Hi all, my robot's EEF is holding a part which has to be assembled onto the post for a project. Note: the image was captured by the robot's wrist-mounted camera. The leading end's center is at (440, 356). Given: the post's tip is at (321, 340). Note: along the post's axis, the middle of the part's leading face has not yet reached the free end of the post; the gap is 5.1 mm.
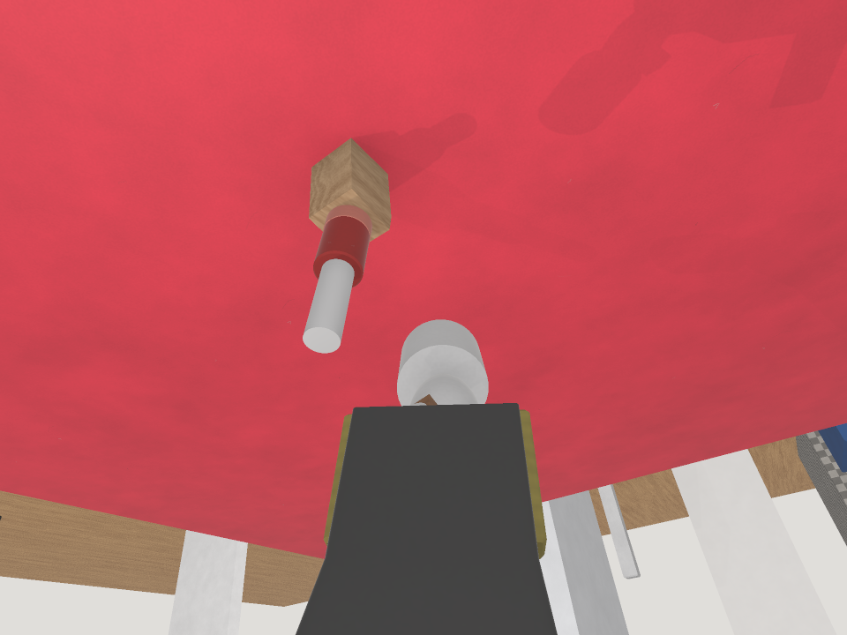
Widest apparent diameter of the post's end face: 38 px
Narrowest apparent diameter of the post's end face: 25 px
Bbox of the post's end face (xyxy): [302, 327, 340, 353]
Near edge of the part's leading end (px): (447, 319)
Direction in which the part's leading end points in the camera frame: [0.02, -0.27, 0.96]
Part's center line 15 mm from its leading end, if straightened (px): (439, 401)
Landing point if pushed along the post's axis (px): (440, 343)
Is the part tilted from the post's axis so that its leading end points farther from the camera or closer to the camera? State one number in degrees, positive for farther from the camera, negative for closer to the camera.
28
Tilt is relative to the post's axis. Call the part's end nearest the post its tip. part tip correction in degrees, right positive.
-3
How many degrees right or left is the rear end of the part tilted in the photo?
3° left.
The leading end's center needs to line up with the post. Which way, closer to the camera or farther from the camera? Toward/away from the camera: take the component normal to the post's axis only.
Farther
